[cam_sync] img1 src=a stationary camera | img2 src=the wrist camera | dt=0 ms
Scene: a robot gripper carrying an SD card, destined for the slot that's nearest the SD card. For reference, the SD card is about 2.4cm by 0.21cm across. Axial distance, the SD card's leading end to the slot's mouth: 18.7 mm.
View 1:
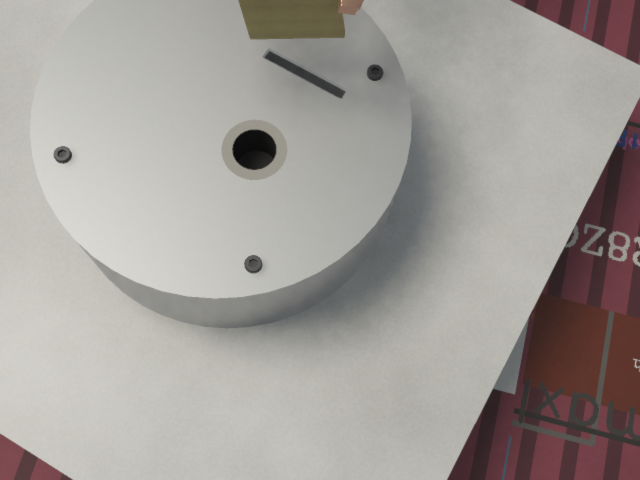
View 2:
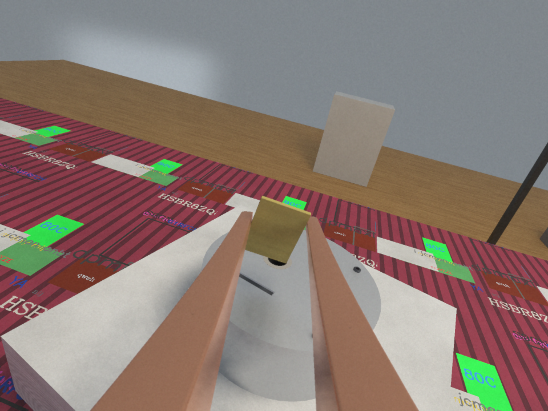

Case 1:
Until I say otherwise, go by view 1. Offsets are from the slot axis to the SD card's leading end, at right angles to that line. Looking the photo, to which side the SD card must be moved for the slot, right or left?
Right
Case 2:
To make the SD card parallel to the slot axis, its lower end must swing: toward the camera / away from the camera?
Away
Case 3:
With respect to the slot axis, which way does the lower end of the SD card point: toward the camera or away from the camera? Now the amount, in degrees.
Toward, 5 degrees
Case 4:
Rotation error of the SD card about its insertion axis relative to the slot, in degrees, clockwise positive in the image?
-27
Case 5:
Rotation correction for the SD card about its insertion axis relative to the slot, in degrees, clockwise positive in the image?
+27
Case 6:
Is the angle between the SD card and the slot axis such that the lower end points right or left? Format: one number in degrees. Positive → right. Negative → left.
+8
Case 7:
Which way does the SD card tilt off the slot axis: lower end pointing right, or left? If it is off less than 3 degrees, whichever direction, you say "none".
Right
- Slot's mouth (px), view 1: x=305, y=73
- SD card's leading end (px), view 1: x=297, y=35
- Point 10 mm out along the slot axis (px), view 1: x=305, y=54
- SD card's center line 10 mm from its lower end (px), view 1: x=291, y=9
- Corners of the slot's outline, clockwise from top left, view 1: x=269, y=49, x=346, y=90, x=341, y=97, x=264, y=56
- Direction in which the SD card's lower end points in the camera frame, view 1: [0.11, 0.39, 0.92]
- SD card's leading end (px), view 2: x=264, y=255
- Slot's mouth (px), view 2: x=253, y=282
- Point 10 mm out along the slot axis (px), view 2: x=256, y=267
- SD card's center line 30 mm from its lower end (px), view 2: x=285, y=208
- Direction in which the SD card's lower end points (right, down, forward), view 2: [-0.34, 0.78, 0.52]
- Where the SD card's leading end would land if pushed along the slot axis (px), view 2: x=257, y=282
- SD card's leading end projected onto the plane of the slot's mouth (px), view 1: x=296, y=73
